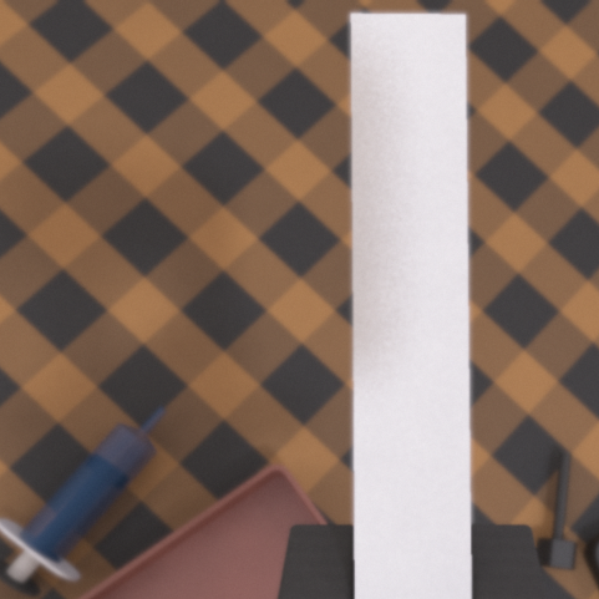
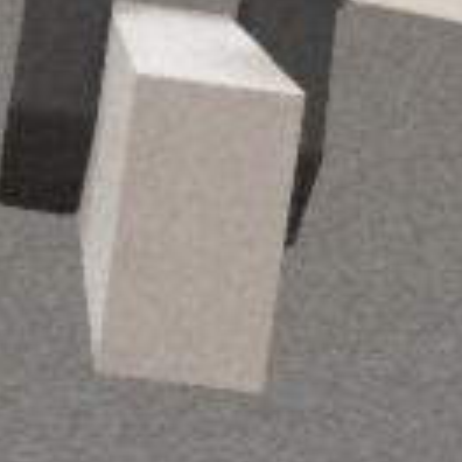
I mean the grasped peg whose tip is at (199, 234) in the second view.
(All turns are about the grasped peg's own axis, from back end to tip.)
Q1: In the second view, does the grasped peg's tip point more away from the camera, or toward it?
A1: toward
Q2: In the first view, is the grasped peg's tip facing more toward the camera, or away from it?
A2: away
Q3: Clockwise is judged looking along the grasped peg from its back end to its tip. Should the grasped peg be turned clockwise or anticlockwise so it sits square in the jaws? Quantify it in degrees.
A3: anticlockwise, 1°
